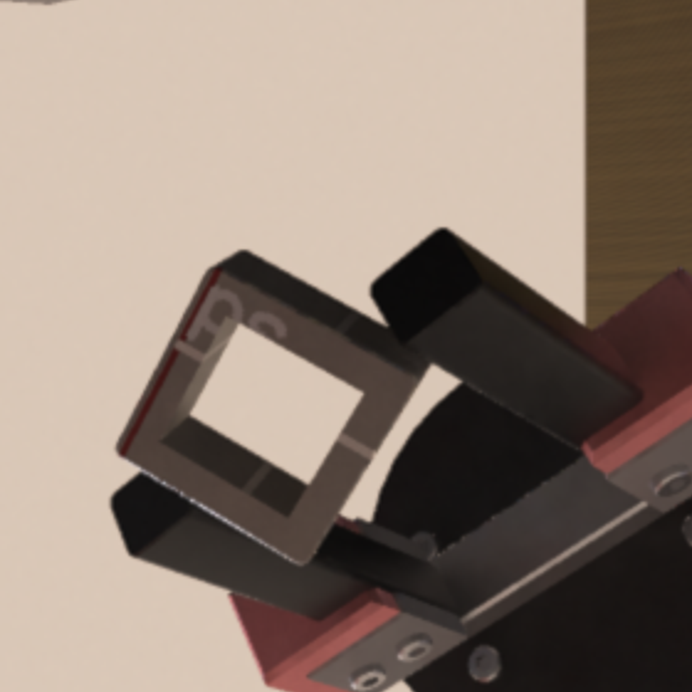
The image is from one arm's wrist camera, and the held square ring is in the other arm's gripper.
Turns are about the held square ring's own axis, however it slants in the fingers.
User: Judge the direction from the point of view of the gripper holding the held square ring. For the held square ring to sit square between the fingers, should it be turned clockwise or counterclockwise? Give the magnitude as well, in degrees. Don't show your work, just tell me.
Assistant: 21° counterclockwise

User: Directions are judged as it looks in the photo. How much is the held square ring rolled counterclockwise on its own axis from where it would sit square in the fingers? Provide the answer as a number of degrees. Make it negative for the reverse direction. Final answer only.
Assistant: +21

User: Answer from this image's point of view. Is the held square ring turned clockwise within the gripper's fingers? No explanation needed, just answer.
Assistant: no

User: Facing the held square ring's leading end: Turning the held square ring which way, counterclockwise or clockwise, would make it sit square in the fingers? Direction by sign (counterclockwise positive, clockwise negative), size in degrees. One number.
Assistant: -21
